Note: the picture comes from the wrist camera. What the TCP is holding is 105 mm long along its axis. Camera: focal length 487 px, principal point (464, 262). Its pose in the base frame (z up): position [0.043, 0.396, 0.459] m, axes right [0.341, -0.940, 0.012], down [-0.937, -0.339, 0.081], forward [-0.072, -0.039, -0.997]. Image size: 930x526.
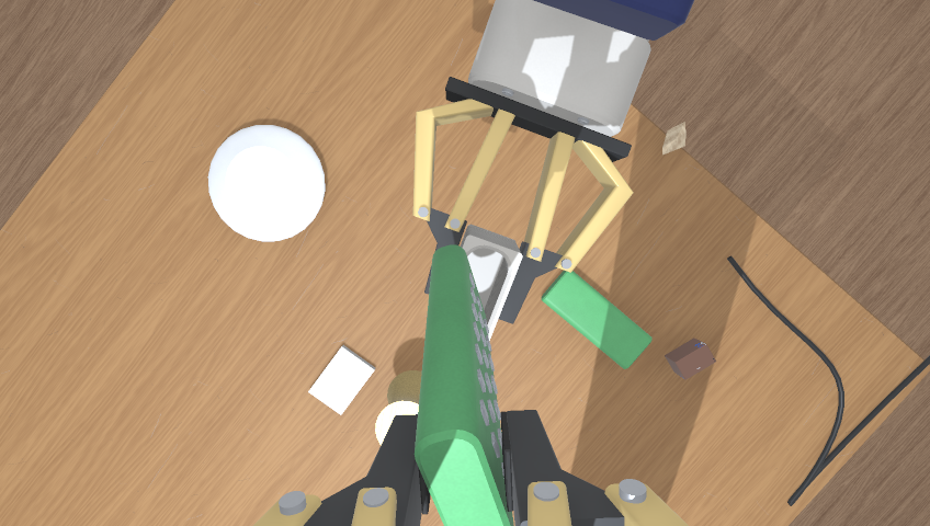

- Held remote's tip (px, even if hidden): (460, 289)
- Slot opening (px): (474, 299)
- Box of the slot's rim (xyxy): [442, 248, 508, 347]
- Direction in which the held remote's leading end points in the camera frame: [-0.03, -0.39, 0.92]
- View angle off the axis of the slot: 16.3°
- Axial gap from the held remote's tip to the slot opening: 13 mm
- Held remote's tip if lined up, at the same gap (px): (474, 308)
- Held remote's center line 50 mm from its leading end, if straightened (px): (454, 331)
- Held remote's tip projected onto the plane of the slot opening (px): (460, 281)
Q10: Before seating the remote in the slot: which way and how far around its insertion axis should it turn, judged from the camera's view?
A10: clockwise 36.1°
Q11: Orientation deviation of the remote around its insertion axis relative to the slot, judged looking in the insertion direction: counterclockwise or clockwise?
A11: counterclockwise
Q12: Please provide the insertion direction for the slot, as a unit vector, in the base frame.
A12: [0.13, 0.01, -0.99]
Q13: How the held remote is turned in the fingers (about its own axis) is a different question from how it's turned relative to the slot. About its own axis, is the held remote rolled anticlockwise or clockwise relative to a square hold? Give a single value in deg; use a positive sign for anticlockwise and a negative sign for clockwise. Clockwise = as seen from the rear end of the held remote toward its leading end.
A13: 12.9
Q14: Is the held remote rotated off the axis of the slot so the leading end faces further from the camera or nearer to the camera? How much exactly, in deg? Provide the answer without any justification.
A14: Nearer, 10.7°
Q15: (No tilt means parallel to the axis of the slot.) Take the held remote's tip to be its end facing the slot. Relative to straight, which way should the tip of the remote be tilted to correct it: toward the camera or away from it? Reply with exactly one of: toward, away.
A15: away
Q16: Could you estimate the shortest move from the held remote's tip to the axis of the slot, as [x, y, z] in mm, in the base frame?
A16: [-5.5, -8.4, -0.8]
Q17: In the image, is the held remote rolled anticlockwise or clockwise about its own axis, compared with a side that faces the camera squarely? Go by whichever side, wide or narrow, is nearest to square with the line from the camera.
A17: Anticlockwise
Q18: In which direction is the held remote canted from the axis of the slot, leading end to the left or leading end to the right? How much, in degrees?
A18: Left, 3.3°
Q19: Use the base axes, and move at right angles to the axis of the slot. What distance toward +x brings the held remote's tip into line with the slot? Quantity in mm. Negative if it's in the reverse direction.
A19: -5
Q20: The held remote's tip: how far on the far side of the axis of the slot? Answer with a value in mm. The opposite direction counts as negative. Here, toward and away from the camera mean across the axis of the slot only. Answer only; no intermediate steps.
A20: -8
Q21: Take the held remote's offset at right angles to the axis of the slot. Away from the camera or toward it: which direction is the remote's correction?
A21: Away from the camera.
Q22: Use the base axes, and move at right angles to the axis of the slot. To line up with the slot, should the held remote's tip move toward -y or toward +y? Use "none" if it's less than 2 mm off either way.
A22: -y
